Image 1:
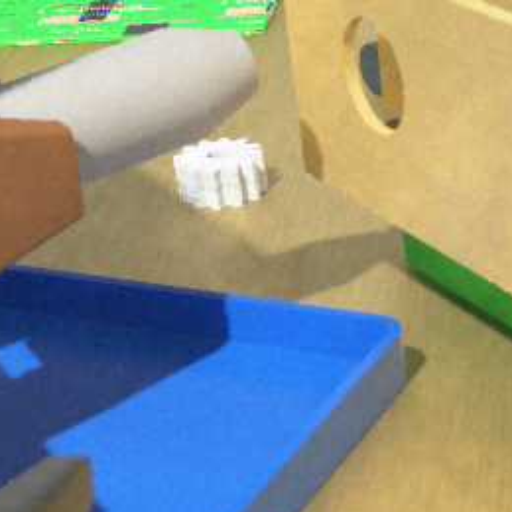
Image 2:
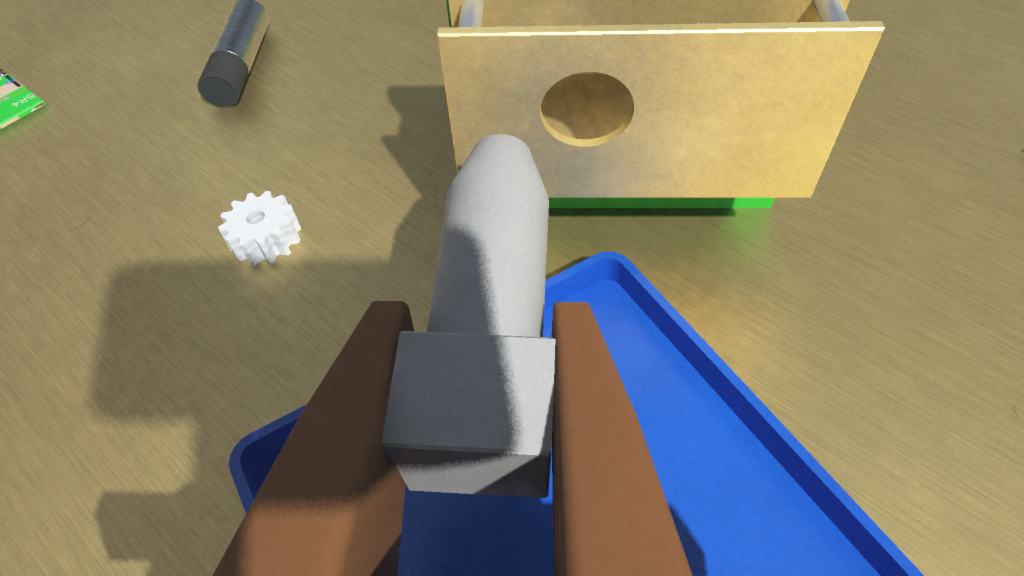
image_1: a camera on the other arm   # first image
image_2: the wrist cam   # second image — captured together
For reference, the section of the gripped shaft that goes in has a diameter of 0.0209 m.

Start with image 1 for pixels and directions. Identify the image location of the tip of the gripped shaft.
(242, 62)
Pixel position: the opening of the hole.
(372, 76)
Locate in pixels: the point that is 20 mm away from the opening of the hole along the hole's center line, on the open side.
(276, 104)
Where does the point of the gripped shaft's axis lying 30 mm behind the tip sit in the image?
(94, 116)
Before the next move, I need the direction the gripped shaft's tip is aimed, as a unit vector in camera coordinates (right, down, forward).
[0.84, -0.41, 0.36]
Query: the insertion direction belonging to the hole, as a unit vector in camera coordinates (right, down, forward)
[0.83, -0.35, 0.43]
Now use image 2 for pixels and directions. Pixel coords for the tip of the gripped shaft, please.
(502, 154)
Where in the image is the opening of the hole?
(587, 111)
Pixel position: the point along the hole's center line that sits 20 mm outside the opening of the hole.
(589, 172)
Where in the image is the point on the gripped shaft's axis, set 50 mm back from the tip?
(482, 368)
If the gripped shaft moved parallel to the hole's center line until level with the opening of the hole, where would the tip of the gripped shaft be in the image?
(505, 104)
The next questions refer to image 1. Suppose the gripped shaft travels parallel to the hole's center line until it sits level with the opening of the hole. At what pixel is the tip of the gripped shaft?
(320, 41)
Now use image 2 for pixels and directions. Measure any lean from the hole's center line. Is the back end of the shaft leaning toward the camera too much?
No
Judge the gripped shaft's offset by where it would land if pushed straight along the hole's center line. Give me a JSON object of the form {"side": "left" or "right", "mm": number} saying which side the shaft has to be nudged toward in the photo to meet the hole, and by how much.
{"side": "right", "mm": 18.7}
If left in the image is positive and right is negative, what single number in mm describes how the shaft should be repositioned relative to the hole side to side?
-18.7 mm
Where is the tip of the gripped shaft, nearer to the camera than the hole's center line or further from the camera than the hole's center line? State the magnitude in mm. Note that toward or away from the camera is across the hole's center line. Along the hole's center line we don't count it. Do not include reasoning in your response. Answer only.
Nearer, 1.9 mm
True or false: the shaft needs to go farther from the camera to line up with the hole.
True
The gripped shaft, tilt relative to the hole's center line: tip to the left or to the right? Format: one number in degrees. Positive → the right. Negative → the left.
2
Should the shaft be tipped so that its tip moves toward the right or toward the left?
Its tip should move toward the left.
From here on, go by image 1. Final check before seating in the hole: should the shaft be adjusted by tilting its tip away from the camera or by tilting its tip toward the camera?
It should be adjusted by tilting its tip 3° away from the camera.
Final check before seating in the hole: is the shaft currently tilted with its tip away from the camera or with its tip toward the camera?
It is tilted with its tip 3° toward the camera.
